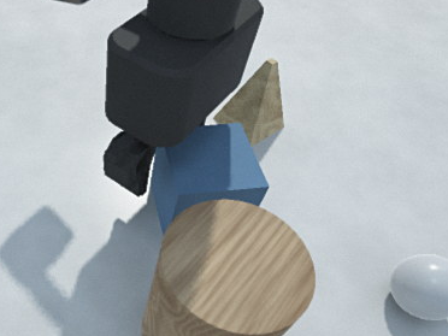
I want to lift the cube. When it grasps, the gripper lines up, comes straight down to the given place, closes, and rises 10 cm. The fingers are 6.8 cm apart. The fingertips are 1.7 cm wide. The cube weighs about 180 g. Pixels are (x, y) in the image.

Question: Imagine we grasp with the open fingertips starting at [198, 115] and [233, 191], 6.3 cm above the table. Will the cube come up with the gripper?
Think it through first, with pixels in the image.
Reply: Way in: clear.
Between the pads: nothing. They close 0.4 cm short of it.
Answer: No.
